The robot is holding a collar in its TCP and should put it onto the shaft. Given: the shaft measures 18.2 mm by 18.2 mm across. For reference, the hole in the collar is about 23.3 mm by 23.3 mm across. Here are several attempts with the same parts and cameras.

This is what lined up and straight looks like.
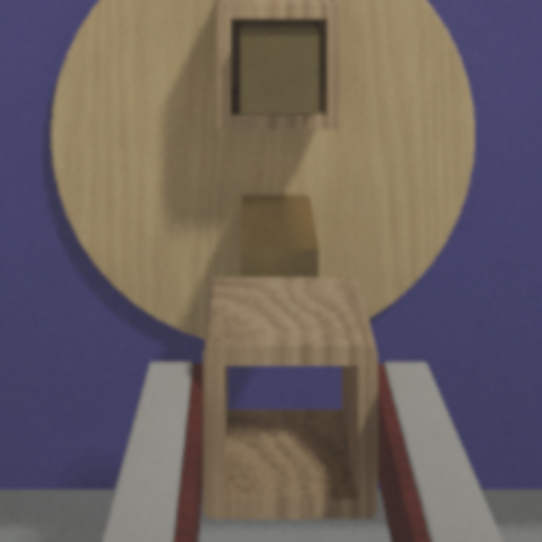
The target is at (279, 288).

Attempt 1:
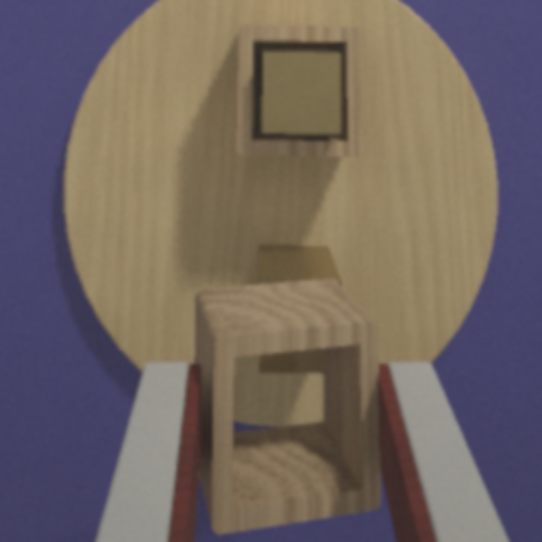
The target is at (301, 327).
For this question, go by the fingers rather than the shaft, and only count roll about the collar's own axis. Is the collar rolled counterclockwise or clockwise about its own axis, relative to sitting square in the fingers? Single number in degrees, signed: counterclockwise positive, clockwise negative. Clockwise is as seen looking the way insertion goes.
0

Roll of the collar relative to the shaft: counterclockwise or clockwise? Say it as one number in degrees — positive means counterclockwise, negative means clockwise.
1

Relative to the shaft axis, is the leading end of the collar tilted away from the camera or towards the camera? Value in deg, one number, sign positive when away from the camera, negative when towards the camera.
-4
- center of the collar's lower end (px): (267, 364)
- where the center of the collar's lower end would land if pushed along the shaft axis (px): (266, 336)

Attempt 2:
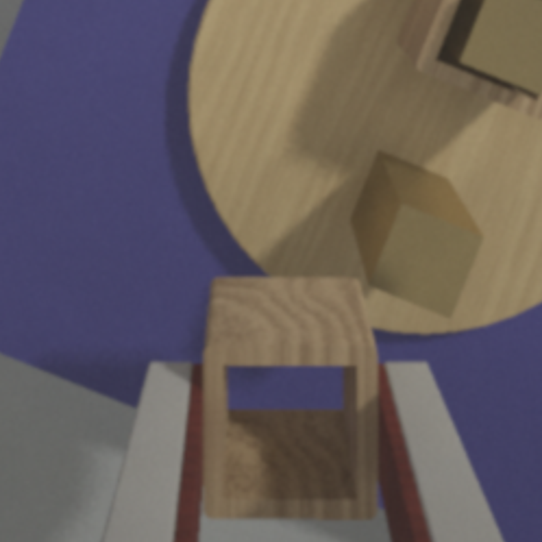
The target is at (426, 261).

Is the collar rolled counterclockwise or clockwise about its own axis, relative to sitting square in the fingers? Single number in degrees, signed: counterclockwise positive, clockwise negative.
0

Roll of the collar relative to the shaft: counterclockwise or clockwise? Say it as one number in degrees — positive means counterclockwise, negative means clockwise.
22

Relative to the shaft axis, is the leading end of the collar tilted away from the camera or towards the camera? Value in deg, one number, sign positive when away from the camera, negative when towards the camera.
0
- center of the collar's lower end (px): (285, 351)
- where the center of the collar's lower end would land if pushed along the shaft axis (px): (284, 346)

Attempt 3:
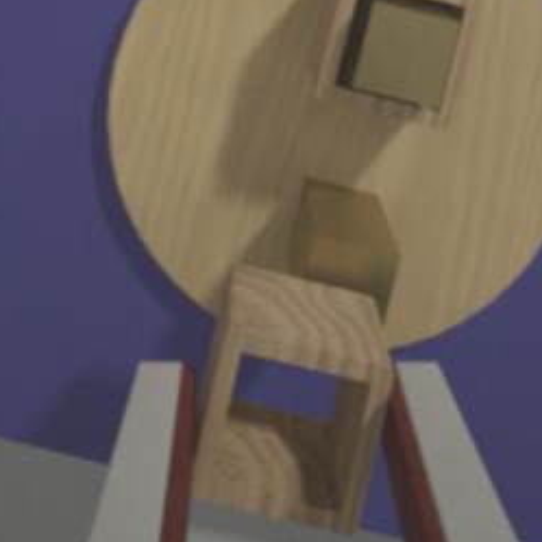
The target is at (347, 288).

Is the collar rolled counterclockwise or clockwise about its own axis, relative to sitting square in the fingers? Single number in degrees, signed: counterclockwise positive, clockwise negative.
-13

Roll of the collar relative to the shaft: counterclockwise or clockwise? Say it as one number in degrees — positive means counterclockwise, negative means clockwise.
1

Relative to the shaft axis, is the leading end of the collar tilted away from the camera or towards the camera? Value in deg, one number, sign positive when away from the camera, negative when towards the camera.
0
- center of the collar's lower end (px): (286, 351)
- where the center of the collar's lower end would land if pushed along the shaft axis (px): (285, 345)

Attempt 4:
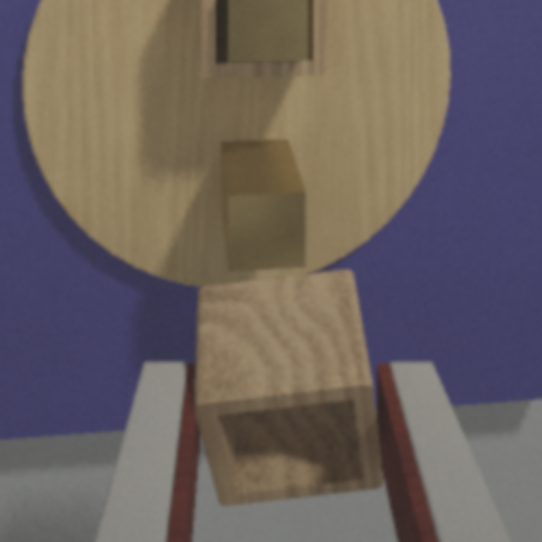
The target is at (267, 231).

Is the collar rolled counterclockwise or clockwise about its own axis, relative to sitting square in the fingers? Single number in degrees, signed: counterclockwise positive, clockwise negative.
8

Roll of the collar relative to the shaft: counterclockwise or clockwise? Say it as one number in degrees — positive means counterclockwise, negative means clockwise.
9

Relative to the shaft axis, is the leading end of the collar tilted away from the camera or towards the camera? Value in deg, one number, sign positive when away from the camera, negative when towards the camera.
-19
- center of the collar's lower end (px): (283, 328)
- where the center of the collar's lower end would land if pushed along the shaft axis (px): (268, 256)

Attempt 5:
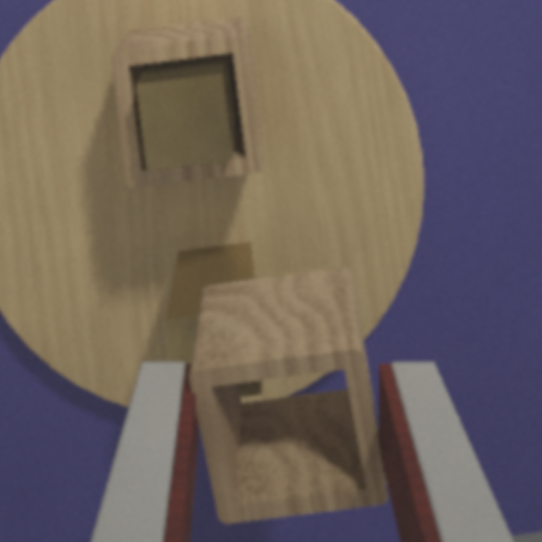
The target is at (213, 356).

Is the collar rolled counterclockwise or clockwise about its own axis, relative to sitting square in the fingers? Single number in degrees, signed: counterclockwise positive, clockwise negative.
10

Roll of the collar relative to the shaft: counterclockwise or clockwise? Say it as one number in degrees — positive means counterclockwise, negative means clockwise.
3

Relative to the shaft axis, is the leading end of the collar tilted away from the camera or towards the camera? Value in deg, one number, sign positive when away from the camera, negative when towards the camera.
-8
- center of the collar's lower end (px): (287, 343)
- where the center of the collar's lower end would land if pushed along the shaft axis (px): (286, 325)
